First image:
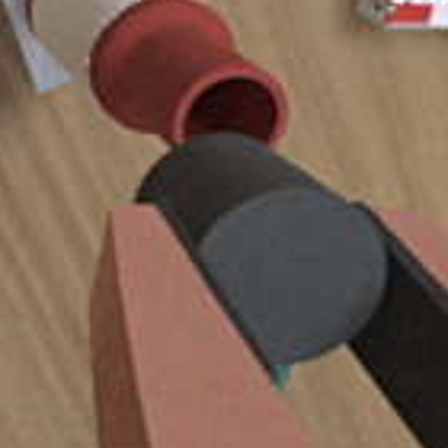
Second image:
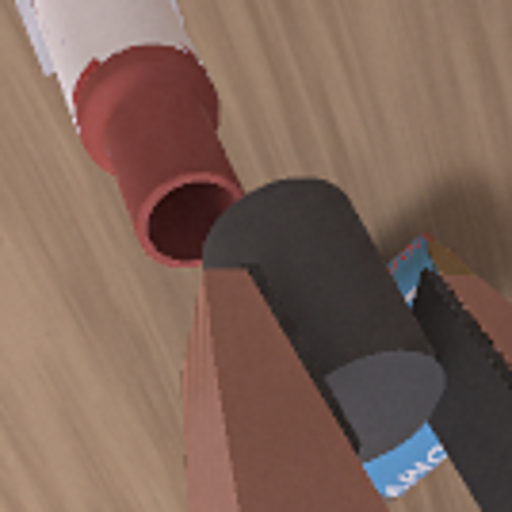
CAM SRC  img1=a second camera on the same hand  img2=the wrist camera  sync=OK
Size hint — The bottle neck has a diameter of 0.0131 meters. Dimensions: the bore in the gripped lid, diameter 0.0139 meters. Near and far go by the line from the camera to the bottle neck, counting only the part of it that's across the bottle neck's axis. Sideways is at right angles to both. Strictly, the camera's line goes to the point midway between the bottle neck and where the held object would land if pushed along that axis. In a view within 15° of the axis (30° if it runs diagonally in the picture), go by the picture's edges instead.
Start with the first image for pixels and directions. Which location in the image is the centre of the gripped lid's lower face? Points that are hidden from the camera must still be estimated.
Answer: (212, 210)

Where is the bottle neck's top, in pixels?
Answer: (230, 122)

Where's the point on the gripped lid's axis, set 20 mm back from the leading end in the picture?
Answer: (274, 267)

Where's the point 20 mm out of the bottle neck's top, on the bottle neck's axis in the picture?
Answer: (309, 187)

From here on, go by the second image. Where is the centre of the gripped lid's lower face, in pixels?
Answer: (277, 237)

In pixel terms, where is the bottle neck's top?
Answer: (193, 222)

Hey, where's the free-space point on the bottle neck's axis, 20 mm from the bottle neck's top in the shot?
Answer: (241, 339)

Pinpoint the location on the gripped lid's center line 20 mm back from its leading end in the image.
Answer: (350, 385)

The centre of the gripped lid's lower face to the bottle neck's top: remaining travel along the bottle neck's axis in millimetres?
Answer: 11.1 mm

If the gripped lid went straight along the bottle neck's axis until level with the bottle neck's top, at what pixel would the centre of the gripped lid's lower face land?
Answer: (248, 176)

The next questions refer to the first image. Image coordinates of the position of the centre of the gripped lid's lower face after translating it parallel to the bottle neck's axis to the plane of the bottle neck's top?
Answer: (176, 173)

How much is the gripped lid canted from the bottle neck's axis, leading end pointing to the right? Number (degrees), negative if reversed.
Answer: +6

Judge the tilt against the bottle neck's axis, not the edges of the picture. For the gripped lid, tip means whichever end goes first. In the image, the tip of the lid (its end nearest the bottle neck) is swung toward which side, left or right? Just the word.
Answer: right

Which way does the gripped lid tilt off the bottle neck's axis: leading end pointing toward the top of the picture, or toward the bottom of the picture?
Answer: Down

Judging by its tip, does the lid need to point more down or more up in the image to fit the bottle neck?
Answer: up

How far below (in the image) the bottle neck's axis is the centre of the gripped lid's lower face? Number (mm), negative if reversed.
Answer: +6.1

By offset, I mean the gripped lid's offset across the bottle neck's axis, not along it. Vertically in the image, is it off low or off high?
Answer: Low

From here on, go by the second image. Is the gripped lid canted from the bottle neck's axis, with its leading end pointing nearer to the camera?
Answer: Yes

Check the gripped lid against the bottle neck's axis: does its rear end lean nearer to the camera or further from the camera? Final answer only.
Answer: Further
